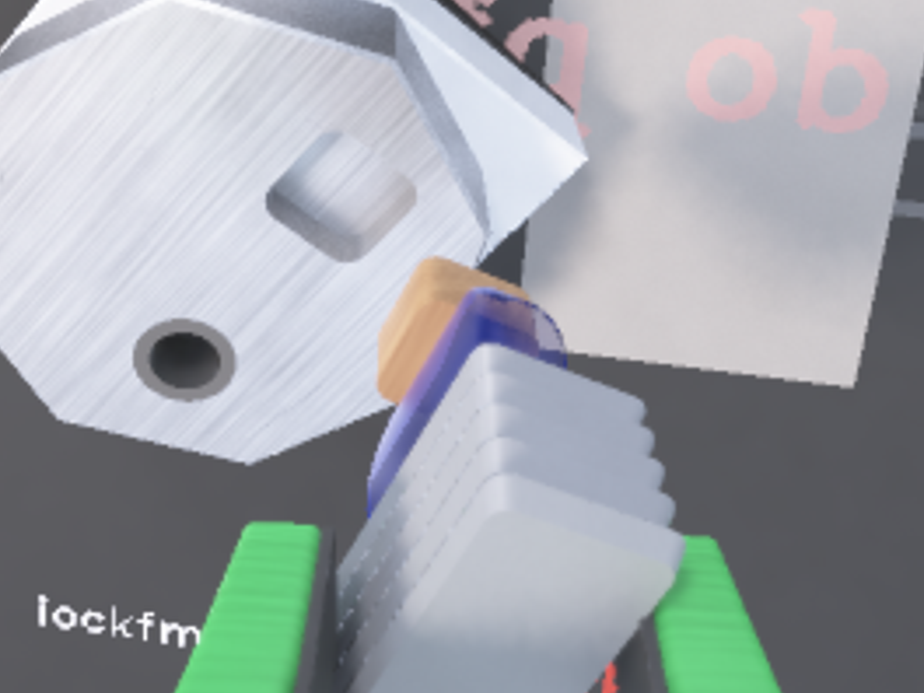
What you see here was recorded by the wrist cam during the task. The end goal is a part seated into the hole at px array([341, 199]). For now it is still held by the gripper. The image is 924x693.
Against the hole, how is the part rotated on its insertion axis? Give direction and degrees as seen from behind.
Anticlockwise 15°
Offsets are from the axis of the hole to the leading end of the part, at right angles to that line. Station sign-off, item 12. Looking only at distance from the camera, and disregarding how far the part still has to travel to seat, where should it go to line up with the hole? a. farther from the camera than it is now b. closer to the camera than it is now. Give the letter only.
b
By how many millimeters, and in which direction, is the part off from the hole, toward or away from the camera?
2.9 mm away from the camera
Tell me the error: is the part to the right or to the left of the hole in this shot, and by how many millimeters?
To the right, 18.1 millimeters
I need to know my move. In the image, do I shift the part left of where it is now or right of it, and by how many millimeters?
Left of it, 18.1 mm
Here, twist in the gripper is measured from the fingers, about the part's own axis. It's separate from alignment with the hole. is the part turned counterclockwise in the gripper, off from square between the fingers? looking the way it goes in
no
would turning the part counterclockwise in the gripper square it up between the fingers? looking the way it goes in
yes
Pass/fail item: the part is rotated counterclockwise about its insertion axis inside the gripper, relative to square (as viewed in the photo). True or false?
False
